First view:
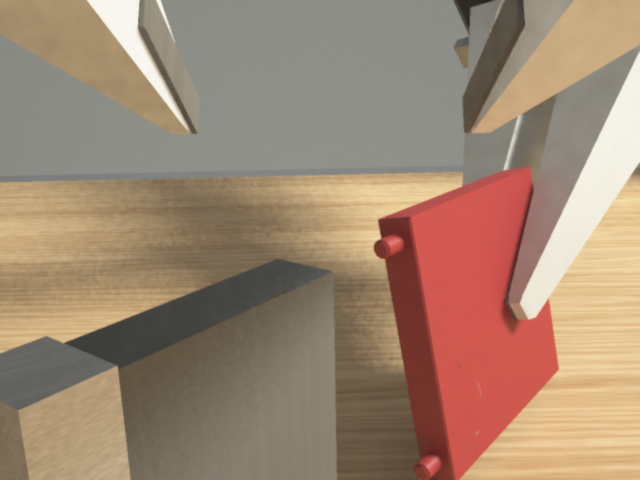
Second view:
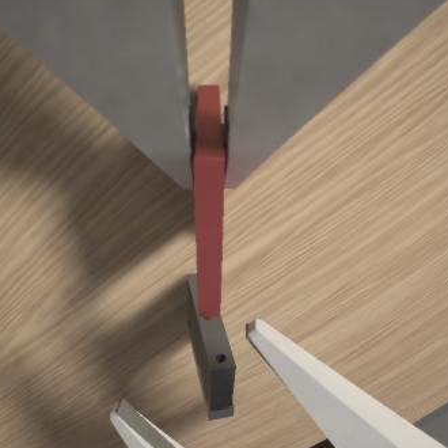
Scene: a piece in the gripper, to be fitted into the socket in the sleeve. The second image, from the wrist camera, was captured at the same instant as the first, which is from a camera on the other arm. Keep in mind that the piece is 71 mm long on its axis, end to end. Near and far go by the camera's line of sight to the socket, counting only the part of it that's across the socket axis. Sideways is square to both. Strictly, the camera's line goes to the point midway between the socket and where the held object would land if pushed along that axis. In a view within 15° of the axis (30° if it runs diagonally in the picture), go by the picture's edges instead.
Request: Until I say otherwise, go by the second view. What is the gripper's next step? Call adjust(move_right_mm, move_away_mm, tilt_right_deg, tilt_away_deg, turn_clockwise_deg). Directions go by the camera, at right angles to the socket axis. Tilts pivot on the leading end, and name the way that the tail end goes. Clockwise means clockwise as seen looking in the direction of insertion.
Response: adjust(0.0, 0.0, 0, 0, -12)
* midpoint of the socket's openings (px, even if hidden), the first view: (309, 430)
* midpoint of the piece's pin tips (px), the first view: (400, 364)
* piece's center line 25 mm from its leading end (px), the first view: (457, 324)
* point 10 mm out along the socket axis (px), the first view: (343, 406)
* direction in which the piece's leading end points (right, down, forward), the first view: [-0.61, 0.24, -0.76]
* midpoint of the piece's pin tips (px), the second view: (209, 272)
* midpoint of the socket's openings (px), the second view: (209, 316)
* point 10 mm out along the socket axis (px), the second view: (209, 302)
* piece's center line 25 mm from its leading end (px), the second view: (209, 226)
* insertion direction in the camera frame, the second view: [0.01, 0.74, 0.68]
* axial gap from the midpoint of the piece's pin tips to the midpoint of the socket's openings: 30.0 mm
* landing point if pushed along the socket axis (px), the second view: (209, 316)
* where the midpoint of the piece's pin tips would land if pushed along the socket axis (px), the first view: (309, 430)
